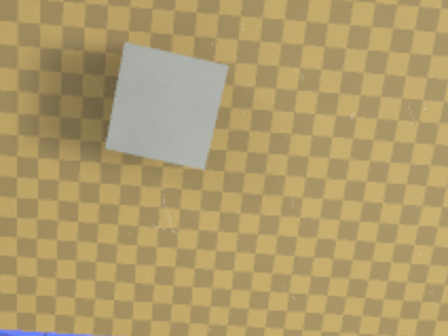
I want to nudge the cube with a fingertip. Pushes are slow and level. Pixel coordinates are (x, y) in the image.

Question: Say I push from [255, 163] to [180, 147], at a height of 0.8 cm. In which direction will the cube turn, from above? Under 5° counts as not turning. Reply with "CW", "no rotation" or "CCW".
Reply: CW
